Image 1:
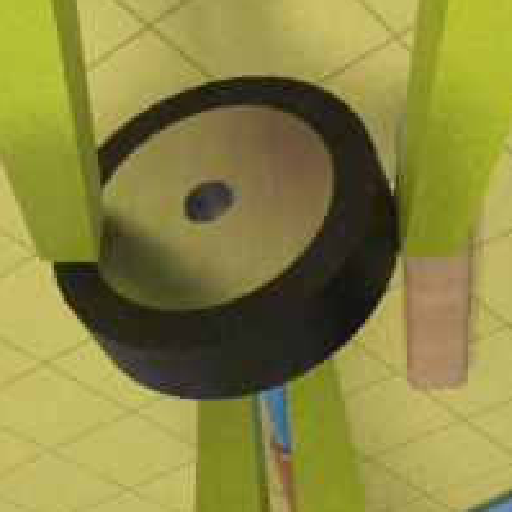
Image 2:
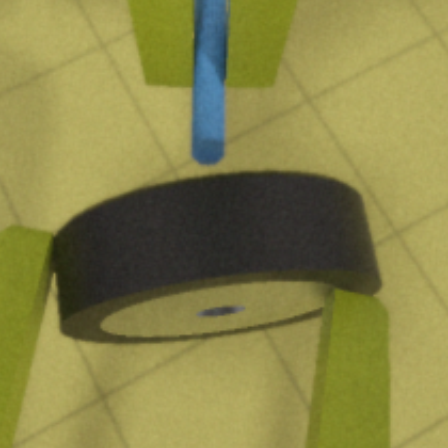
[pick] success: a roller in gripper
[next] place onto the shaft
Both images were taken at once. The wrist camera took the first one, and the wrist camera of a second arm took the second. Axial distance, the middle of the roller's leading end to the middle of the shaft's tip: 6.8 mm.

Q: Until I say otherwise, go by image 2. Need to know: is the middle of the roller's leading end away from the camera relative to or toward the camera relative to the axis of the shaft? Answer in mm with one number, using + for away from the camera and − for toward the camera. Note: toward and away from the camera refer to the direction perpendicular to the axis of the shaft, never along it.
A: -1.5
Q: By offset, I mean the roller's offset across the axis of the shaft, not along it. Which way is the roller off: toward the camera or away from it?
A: Toward the camera, 1.5 mm.
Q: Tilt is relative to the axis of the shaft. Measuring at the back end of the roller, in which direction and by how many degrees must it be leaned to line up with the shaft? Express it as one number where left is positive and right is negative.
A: +9°
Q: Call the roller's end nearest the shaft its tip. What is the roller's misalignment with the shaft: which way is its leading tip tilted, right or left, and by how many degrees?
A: Left, 9 degrees
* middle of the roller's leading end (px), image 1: (240,259)
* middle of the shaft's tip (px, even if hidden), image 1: (251,288)
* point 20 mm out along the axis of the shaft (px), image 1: (216,159)
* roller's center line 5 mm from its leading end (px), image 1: (223,229)
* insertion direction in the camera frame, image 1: [0.19, 0.65, 0.74]
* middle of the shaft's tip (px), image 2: (207,162)
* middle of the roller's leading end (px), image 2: (206,220)
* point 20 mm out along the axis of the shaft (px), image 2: (204,354)
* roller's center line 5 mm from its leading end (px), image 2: (214,268)
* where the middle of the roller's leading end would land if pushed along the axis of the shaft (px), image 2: (208,158)
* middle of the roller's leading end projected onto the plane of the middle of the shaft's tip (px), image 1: (251,299)
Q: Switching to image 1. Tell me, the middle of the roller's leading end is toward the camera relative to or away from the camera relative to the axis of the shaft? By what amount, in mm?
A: 1.5 mm toward
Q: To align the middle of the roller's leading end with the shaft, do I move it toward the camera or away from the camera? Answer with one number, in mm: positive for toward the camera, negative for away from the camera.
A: -1.5
